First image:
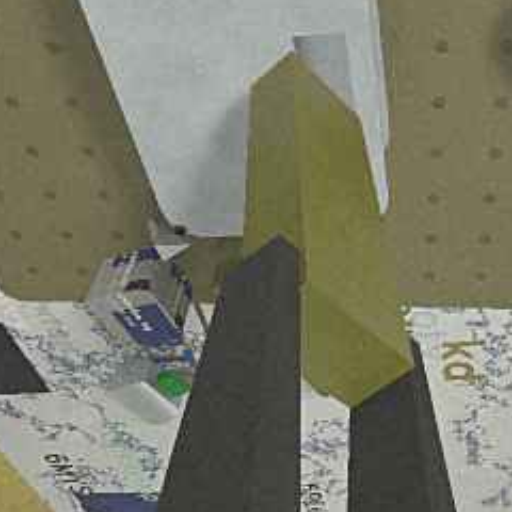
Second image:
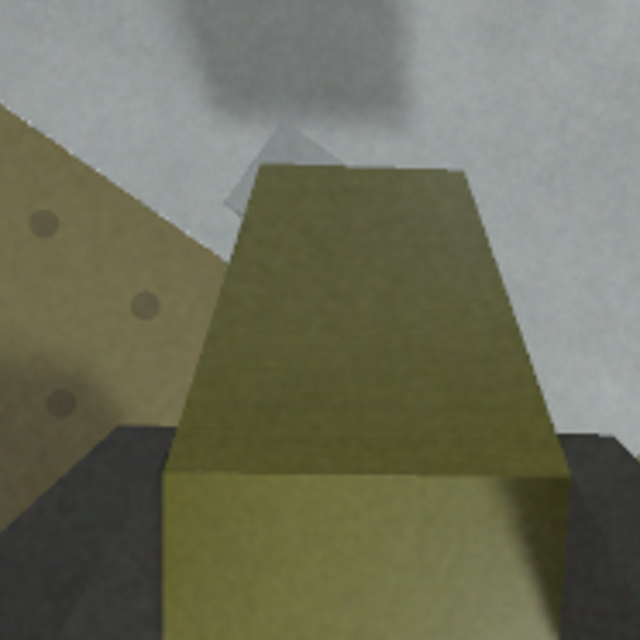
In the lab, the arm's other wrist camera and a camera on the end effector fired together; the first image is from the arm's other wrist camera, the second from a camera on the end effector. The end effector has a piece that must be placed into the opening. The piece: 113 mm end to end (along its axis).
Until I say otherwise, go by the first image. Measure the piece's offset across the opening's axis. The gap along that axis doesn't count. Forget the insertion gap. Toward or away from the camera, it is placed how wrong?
Too much toward the camera

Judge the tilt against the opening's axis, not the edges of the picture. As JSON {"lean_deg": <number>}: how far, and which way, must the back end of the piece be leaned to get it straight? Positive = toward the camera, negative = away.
{"lean_deg": -8}

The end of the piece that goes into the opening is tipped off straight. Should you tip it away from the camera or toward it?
toward

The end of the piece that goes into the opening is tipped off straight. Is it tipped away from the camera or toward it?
away

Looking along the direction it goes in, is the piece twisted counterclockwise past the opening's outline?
Yes.

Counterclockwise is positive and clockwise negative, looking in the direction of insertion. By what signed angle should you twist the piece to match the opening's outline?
-34°

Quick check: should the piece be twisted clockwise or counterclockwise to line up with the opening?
clockwise

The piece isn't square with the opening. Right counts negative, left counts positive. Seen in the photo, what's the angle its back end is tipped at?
-7°

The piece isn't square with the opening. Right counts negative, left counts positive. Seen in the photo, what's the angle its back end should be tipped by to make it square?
7°

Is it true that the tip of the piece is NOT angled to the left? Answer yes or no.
no

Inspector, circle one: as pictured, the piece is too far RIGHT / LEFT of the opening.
Left

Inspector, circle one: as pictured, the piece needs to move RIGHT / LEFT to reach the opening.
Right
